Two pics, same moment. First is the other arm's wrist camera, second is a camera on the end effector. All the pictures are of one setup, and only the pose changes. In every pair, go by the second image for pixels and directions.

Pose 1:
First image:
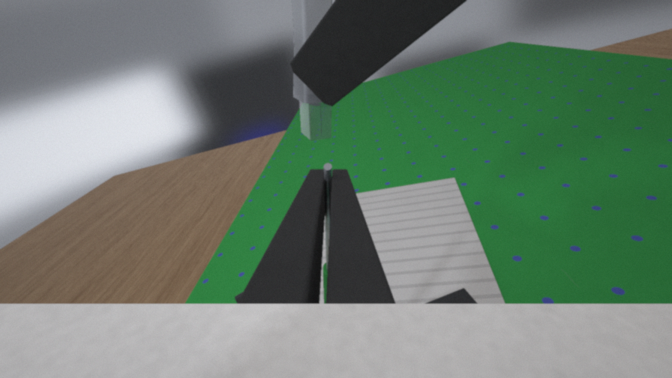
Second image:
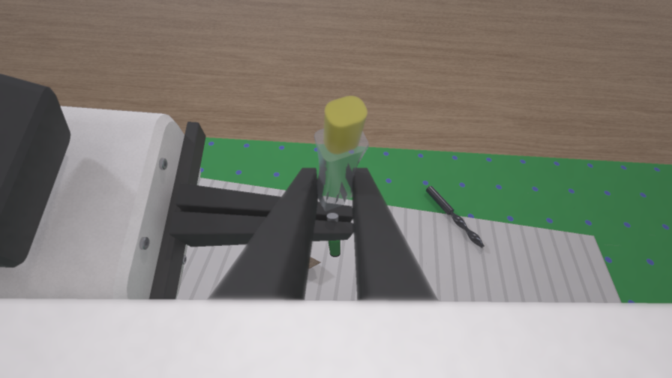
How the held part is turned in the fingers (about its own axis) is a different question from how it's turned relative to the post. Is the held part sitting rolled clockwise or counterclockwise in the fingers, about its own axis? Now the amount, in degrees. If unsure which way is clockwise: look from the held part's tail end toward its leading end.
Counterclockwise, 23°
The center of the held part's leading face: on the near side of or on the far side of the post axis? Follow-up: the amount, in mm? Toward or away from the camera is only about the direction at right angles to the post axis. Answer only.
Far side, 3.5 mm
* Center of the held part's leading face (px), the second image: (332, 200)
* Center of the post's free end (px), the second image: (332, 215)
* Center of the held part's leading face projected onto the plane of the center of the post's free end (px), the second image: (332, 208)
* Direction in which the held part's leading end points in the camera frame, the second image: [-0.07, 0.36, 0.93]

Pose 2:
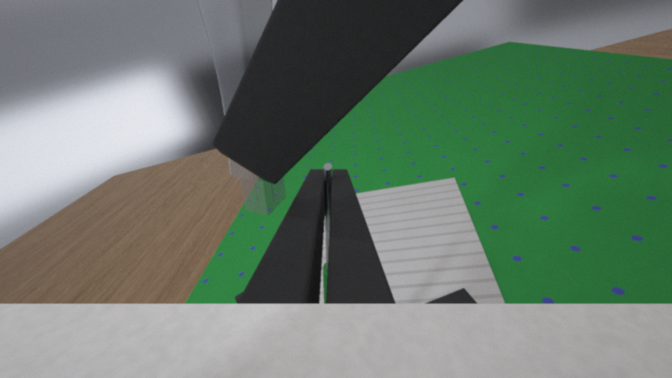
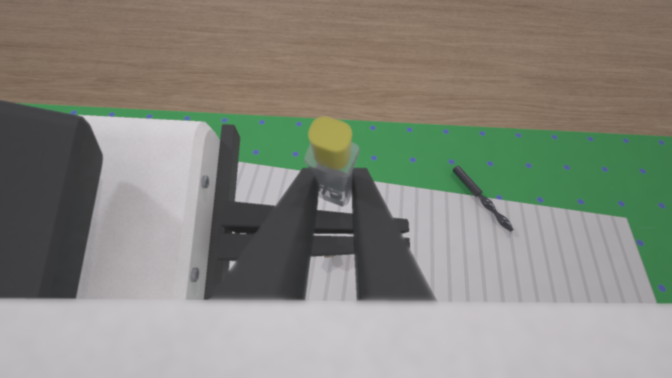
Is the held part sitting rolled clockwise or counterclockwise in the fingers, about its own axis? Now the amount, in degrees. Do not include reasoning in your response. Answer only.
Clockwise, 20°
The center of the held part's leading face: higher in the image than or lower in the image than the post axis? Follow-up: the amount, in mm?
Higher, 15.9 mm
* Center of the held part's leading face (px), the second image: (335, 196)
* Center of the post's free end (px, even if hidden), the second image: (389, 232)
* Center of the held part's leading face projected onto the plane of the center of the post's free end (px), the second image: (335, 196)
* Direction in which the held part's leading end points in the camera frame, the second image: [0.02, 0.24, 0.97]

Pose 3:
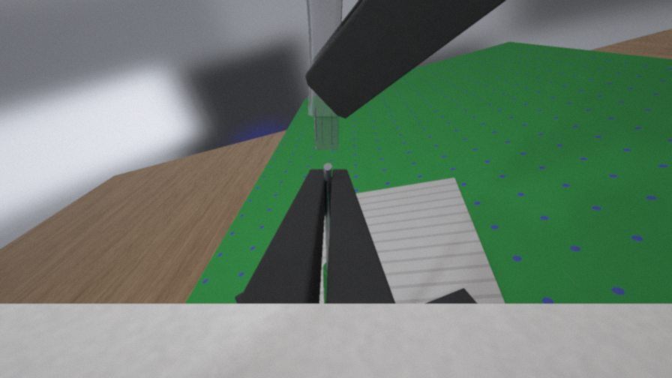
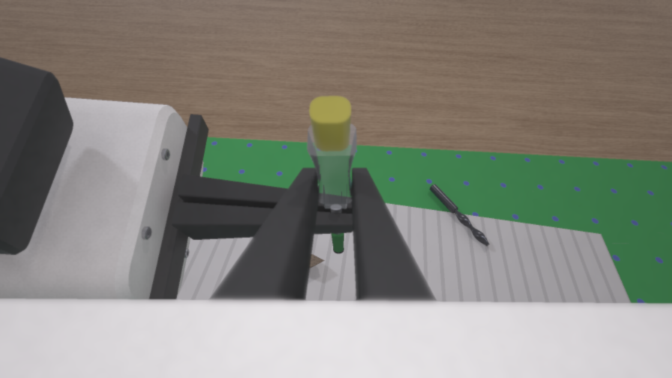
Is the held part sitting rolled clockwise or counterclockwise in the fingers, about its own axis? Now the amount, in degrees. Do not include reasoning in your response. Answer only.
0°
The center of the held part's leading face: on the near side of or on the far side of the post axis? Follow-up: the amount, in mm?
0.0 mm
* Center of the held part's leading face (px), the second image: (335, 201)
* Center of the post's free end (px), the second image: (336, 207)
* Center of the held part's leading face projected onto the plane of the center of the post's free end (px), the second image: (336, 207)
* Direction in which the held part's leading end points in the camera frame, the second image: [0.02, 0.37, 0.93]

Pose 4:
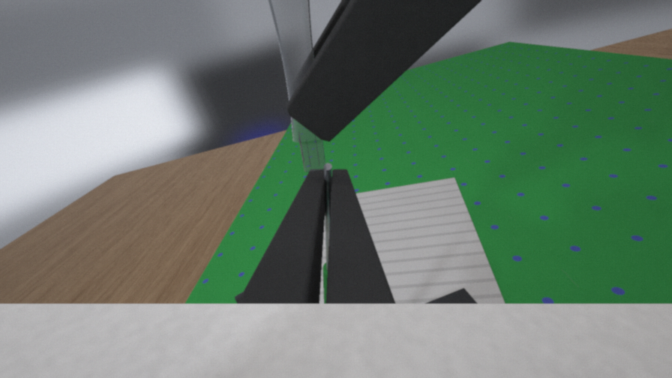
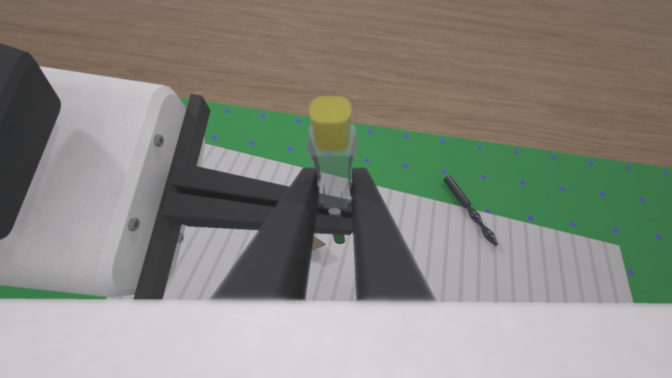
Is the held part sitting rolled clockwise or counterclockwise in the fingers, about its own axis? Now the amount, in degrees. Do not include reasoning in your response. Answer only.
0°
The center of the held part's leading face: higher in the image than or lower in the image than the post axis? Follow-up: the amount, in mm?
Higher, 4.2 mm
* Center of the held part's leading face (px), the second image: (335, 201)
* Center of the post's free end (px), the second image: (334, 211)
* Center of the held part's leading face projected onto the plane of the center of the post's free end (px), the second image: (335, 201)
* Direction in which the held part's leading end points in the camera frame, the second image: [0.02, 0.37, 0.93]

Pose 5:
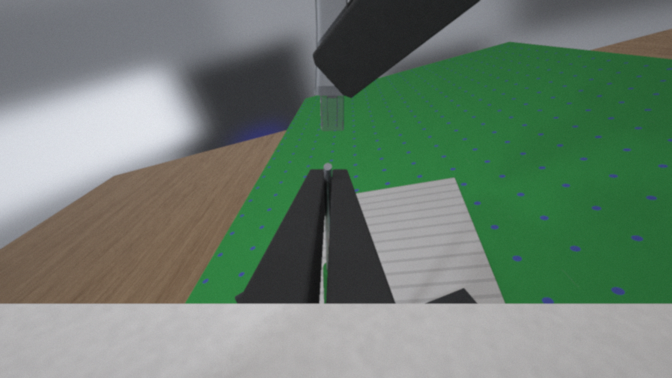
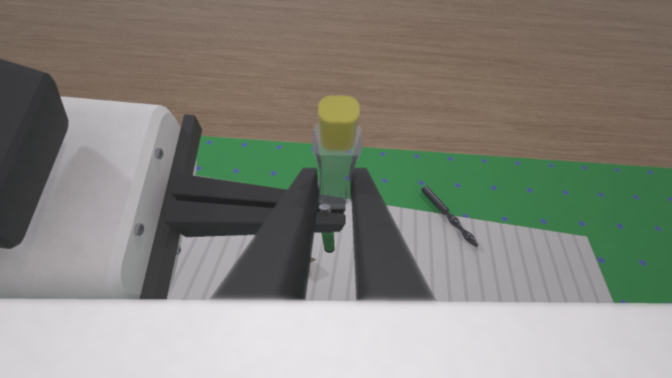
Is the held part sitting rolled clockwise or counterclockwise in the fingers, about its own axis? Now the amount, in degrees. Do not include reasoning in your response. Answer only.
0°
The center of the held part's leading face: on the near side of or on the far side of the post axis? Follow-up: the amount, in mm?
Near side, 2.0 mm
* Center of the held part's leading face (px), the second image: (334, 201)
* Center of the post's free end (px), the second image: (324, 206)
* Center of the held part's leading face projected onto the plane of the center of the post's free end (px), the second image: (334, 210)
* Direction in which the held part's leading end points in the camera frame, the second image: [-0.02, 0.37, 0.93]
